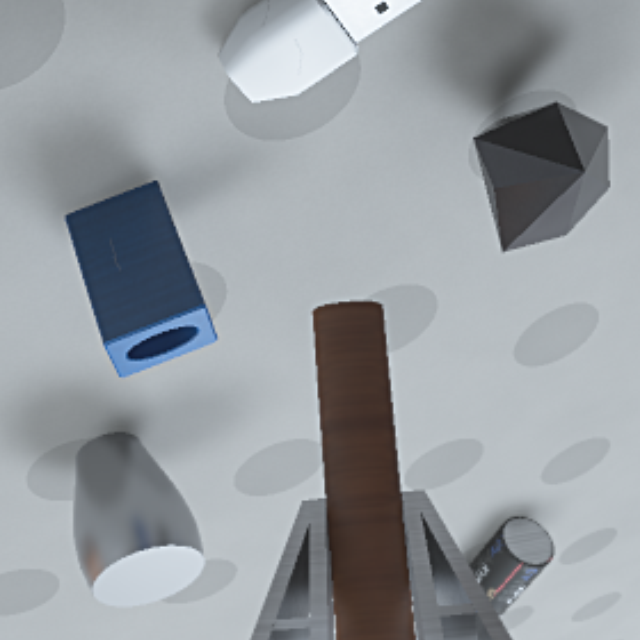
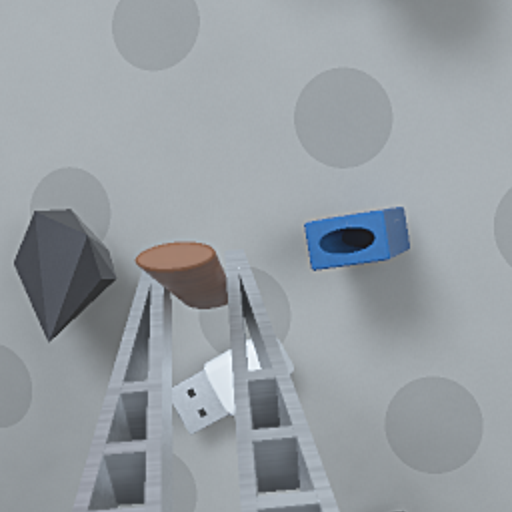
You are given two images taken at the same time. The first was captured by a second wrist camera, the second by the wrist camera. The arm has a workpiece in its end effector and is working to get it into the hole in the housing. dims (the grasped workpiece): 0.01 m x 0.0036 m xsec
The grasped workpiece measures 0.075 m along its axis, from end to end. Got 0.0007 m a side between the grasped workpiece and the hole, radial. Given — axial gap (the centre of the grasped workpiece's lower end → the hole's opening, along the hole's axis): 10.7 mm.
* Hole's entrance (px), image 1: (162, 343)
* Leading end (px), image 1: (347, 306)
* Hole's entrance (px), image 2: (346, 241)
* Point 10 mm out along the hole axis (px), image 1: (181, 395)

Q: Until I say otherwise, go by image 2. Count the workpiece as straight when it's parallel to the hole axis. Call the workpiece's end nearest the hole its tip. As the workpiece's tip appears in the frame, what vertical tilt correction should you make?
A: Tip tilted up

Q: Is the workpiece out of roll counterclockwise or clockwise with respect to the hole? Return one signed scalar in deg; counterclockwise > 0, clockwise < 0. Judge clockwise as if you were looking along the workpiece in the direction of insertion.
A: -2

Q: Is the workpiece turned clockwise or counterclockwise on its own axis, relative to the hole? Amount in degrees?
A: Clockwise, 2 degrees

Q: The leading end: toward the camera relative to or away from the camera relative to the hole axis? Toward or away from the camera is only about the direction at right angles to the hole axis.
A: Away
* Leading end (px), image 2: (209, 299)
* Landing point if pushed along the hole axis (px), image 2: (227, 293)
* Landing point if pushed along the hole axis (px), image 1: (321, 252)
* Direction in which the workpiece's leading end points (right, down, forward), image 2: [0.07, 0.05, 1.00]
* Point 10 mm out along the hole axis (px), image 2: (335, 244)

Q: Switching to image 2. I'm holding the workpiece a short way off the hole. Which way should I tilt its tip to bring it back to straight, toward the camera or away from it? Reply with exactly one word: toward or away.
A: toward
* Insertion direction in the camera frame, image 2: [0.34, -0.14, 0.93]
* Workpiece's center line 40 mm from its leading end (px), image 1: (371, 583)
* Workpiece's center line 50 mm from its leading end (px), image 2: (190, 275)

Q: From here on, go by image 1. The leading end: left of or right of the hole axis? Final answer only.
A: Right
